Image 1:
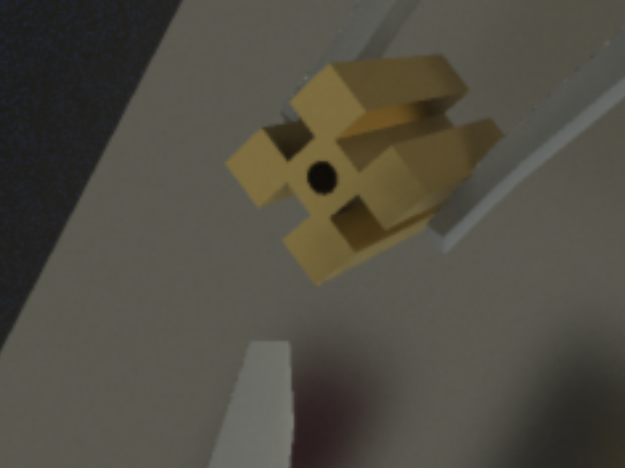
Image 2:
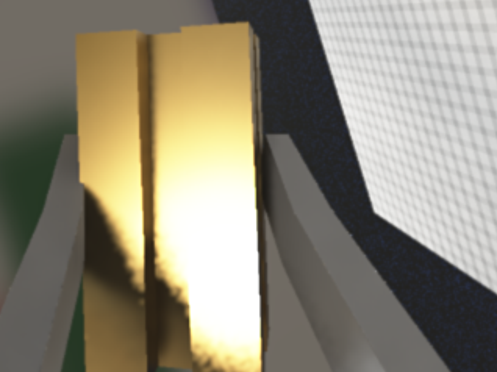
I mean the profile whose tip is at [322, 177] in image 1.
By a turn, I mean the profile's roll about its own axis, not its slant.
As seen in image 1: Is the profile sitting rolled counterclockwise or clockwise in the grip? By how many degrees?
17° clockwise
